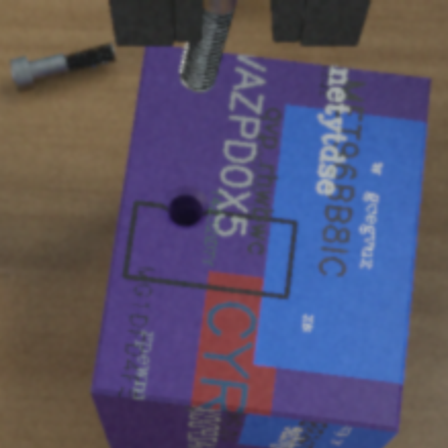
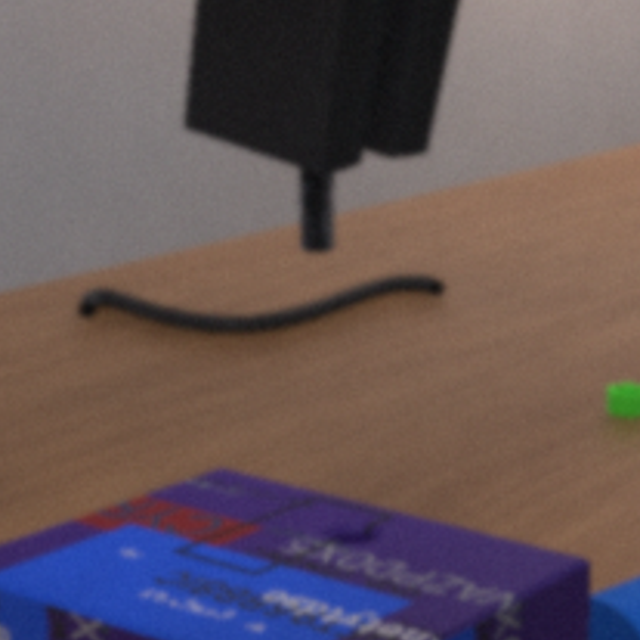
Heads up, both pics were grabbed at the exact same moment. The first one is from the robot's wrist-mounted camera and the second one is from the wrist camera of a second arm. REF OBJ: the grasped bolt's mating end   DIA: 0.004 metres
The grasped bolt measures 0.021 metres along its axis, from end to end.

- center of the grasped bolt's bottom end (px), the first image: (197, 78)
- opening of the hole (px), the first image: (185, 207)
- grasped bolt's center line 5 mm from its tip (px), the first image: (206, 40)
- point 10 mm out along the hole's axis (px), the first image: (186, 169)
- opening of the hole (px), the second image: (353, 533)
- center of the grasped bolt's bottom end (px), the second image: (317, 247)
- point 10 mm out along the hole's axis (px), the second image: (352, 450)
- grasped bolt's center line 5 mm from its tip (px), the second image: (317, 204)
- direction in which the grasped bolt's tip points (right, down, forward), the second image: [-0.06, 0.89, 0.45]
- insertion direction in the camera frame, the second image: [-0.03, 0.96, 0.27]
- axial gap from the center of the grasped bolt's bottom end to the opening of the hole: 33.0 mm
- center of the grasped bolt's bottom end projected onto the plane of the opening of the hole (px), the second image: (321, 530)
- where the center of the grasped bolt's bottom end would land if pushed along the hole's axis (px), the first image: (192, 230)
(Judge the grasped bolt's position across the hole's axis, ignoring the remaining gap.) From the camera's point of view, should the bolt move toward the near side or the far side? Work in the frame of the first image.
Toward the far side.
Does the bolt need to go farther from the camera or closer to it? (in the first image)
Farther from the camera, by 3.6 mm.
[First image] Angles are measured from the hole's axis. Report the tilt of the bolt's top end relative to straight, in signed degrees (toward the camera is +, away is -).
-6°
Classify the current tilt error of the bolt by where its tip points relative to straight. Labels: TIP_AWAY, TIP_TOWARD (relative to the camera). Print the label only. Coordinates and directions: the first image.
TIP_TOWARD
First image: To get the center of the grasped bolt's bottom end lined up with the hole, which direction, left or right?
left
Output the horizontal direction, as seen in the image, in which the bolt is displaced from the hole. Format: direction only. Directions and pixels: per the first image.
right
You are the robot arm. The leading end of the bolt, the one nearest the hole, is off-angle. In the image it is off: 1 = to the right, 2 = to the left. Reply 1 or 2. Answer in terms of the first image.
2
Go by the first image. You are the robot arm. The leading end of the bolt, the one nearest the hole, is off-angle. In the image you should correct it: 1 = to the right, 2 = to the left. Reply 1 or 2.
1
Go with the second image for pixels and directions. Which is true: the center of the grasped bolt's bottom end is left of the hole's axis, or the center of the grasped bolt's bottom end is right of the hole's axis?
left
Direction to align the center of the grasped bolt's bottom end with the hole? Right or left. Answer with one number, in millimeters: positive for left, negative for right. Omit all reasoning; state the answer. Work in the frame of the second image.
-3.6
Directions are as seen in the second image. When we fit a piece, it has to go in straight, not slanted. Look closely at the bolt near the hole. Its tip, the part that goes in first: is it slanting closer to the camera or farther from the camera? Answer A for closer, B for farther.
B
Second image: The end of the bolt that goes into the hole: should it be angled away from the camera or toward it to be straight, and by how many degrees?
Toward the camera, 11°
